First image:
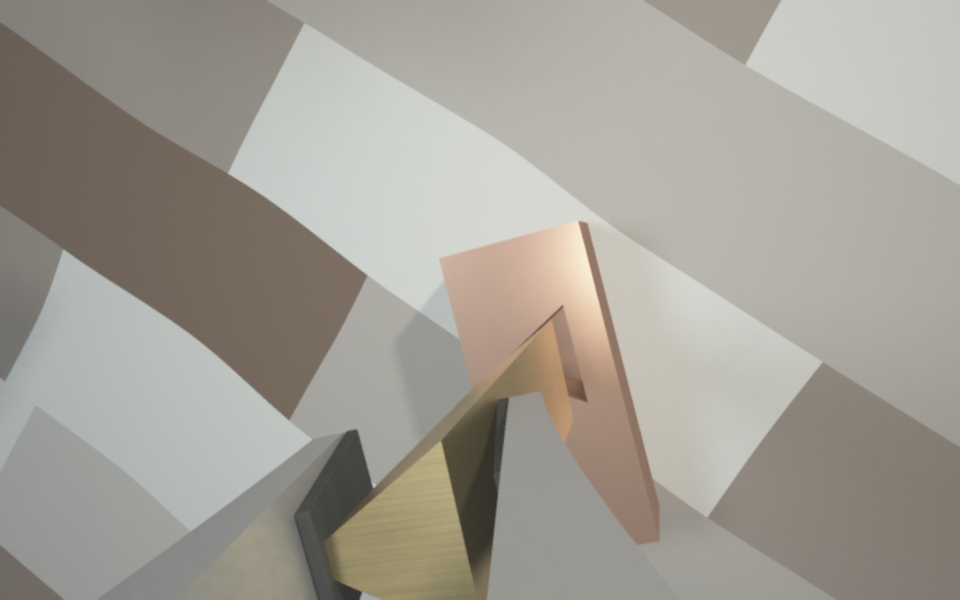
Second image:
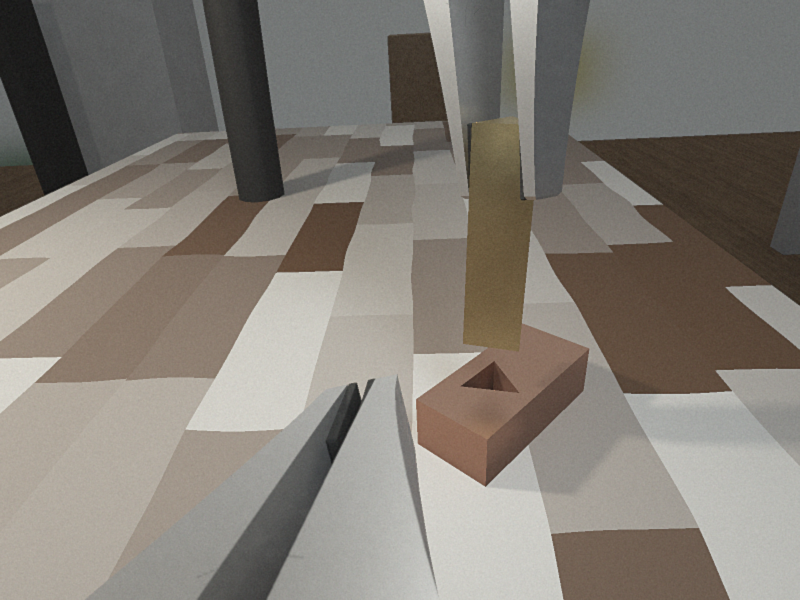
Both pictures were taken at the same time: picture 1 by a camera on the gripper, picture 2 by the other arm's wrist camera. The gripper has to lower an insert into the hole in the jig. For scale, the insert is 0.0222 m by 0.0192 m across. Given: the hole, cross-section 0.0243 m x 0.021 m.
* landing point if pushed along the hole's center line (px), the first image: (547, 359)
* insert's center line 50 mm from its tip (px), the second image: (501, 220)
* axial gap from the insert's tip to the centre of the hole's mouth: 19.9 mm
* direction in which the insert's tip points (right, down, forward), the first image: [0.23, -0.12, 0.97]
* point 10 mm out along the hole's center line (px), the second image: (491, 359)
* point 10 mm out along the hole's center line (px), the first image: (540, 366)
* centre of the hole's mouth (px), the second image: (491, 379)
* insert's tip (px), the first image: (533, 374)
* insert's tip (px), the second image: (492, 339)
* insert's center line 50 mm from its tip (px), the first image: (481, 447)
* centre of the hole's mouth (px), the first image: (547, 359)

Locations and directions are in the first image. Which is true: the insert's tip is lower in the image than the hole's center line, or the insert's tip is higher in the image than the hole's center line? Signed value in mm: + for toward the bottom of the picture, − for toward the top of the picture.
0.0
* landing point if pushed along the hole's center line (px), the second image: (491, 379)

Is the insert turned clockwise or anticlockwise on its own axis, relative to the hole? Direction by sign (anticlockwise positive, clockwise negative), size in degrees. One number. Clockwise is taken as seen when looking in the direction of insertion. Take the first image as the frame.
-3

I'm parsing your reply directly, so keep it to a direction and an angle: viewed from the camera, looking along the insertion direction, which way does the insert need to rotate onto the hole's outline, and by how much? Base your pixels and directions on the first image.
counterclockwise 3°

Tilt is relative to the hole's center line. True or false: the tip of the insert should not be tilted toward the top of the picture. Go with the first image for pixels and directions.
True

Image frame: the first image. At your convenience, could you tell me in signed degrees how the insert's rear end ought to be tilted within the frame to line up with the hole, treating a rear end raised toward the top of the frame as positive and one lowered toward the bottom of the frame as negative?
+2°

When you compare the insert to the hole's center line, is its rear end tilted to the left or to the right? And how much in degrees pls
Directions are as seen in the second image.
right, 2 degrees

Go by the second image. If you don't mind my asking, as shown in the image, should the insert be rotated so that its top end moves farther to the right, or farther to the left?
Its top end should move 2° farther to the left.
